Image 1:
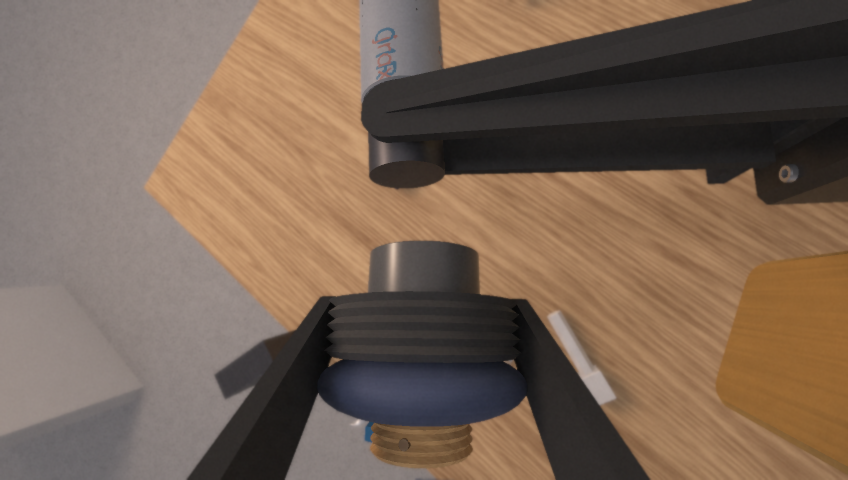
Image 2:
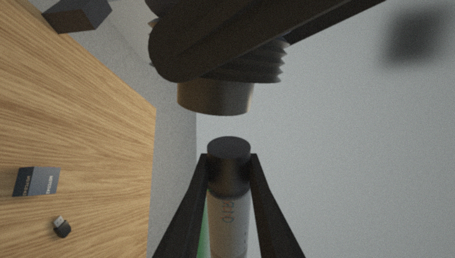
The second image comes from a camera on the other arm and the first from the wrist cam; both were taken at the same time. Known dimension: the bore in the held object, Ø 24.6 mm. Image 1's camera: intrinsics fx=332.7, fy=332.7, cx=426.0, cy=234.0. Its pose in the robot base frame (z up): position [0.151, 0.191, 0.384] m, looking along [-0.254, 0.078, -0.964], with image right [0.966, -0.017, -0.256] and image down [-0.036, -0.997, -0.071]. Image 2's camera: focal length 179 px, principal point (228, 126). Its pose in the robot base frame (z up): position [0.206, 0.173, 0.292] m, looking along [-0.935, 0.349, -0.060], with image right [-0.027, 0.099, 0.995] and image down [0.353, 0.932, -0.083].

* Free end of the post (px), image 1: (407, 176)
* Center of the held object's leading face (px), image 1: (424, 255)
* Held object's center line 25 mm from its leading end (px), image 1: (423, 337)
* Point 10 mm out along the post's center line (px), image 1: (408, 206)
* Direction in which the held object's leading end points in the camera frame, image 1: [0.01, -0.95, 0.30]
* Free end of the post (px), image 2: (228, 146)
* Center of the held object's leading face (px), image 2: (214, 103)
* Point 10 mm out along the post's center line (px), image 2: (228, 129)
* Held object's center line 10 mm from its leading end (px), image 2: (216, 82)
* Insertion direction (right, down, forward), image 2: [0.00, 0.91, 0.41]
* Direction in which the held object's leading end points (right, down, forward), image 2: [-0.13, 0.92, 0.38]
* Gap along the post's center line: 24.8 mm
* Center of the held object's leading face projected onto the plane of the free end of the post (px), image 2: (215, 148)
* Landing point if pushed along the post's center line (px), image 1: (420, 182)

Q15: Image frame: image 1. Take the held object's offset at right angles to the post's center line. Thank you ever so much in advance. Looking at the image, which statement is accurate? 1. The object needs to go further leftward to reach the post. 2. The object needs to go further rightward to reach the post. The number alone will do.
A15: 1

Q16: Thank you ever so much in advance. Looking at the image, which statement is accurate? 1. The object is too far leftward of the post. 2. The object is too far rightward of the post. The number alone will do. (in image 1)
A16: 2

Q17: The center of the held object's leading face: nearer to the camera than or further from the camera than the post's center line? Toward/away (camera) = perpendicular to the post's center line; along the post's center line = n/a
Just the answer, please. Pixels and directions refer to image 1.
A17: Further

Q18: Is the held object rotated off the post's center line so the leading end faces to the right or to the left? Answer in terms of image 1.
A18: Right

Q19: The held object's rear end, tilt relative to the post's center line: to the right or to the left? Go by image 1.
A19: Left

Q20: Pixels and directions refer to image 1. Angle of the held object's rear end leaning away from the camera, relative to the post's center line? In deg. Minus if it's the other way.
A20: -7

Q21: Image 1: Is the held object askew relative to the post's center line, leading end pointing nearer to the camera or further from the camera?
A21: Further
